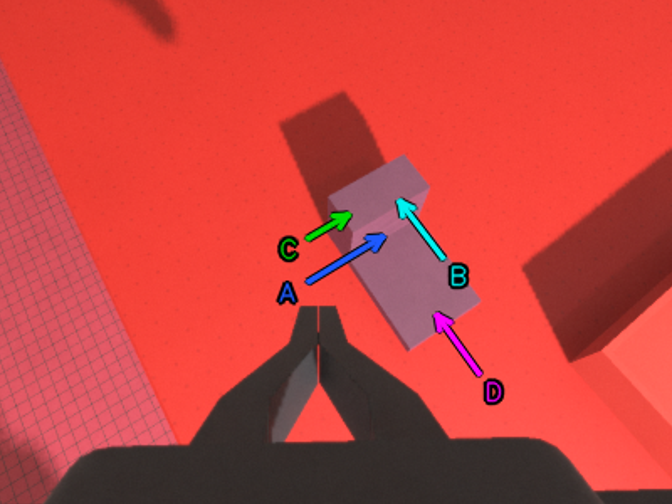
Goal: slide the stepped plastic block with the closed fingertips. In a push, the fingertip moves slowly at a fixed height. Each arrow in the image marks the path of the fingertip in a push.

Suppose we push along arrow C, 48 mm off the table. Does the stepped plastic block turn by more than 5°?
Yes

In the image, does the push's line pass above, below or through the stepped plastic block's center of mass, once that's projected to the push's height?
Above it

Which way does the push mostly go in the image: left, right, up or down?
right

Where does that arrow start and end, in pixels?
From [308, 238] to [348, 215]
